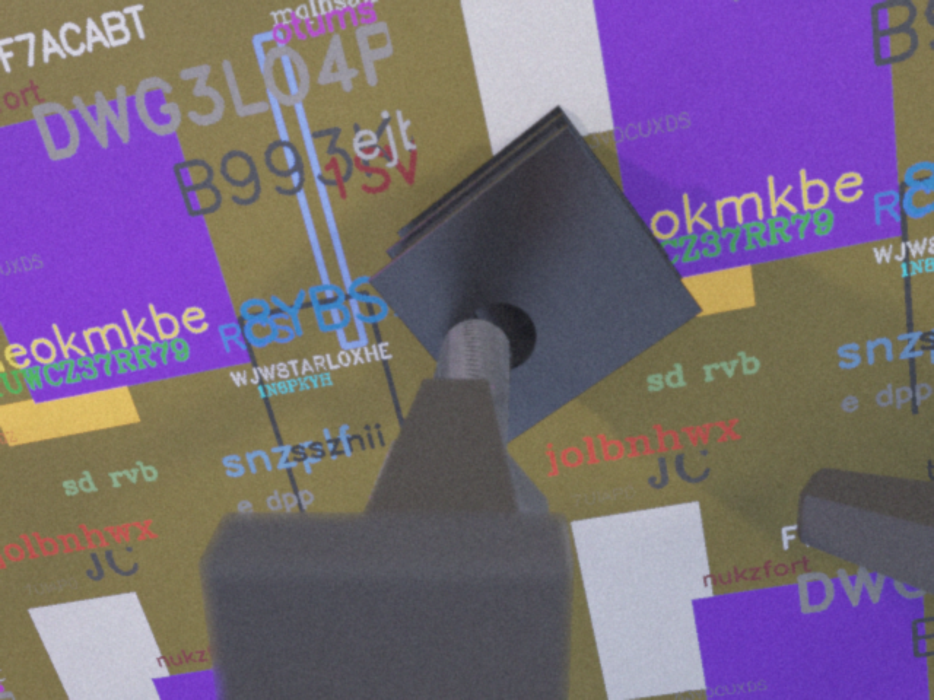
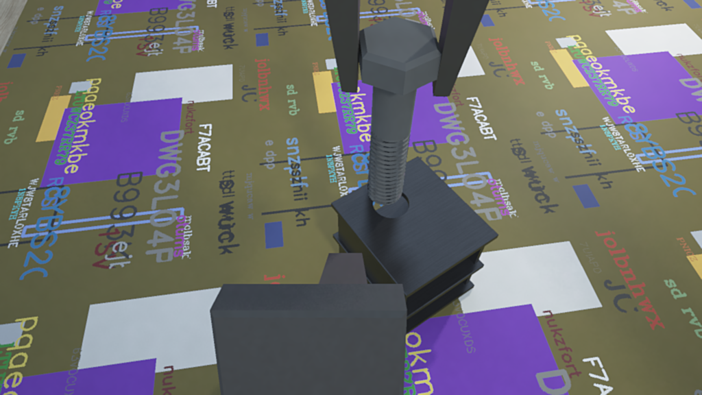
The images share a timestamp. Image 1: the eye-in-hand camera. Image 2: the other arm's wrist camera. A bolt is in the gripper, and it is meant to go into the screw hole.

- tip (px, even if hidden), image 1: (476, 351)
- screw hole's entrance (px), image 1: (500, 337)
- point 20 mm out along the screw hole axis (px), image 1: (498, 363)
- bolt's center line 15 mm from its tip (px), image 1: (473, 371)
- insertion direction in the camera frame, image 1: [0.06, -0.35, 0.94]
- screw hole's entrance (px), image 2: (391, 203)
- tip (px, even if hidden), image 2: (384, 191)
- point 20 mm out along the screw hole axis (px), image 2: (393, 180)
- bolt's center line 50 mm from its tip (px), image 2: (390, 128)
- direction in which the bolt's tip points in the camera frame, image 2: [0.00, 0.60, 0.80]
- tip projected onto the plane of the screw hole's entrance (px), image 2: (384, 193)
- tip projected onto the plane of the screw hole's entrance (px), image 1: (476, 349)
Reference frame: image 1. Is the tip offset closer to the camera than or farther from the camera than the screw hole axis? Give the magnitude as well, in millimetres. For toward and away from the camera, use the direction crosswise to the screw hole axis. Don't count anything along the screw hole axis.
farther, 5 mm
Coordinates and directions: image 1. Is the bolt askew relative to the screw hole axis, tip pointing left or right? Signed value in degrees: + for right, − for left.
0
